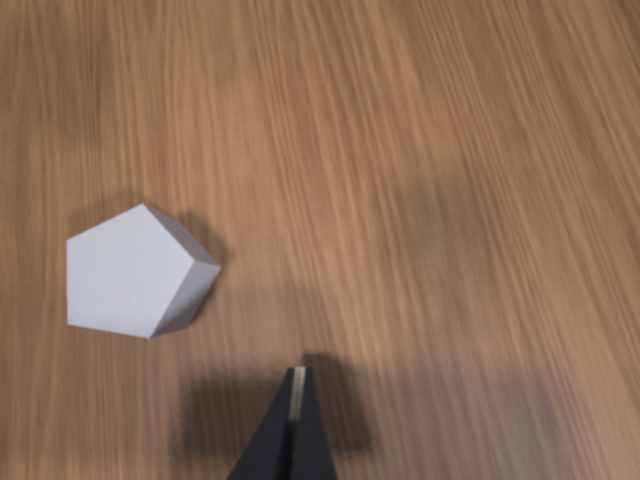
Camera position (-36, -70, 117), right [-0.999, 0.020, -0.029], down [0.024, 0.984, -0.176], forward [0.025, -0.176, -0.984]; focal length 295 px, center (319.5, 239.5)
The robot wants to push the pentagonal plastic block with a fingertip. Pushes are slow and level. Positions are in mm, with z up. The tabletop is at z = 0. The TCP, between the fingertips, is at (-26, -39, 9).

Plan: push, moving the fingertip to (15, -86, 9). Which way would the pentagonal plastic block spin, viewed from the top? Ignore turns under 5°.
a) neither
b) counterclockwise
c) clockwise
b

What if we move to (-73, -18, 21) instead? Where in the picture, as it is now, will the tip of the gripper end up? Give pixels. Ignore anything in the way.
(459, 472)
